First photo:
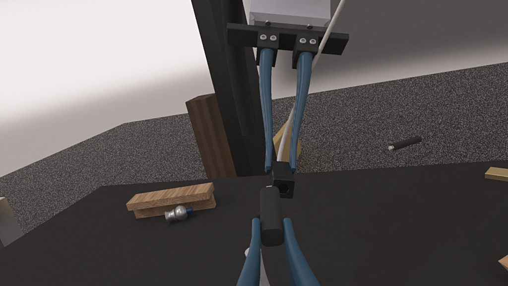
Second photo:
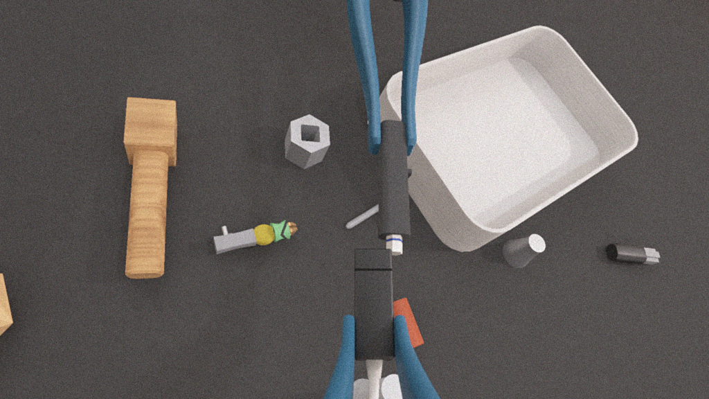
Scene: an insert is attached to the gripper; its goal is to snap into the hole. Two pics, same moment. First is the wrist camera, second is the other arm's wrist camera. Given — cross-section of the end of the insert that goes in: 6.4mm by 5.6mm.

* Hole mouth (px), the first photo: [283, 189]
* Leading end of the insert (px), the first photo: [269, 189]
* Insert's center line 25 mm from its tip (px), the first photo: [270, 207]
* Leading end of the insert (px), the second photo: [394, 253]
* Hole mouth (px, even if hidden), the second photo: [372, 252]
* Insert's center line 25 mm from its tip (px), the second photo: [393, 193]
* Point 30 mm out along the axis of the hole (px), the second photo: [371, 181]
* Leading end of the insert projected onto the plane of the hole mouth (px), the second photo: [394, 253]
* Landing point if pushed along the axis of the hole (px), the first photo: [269, 189]
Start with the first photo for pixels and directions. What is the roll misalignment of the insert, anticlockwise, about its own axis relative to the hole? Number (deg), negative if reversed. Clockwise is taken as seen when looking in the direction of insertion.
13
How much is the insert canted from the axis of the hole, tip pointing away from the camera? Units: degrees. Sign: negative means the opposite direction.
0
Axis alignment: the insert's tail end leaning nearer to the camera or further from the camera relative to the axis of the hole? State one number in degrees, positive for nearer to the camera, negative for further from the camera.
0
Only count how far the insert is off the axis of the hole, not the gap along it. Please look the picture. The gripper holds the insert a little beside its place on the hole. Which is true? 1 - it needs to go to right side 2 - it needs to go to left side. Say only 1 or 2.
1
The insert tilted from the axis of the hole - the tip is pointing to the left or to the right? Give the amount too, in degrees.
1 deg right
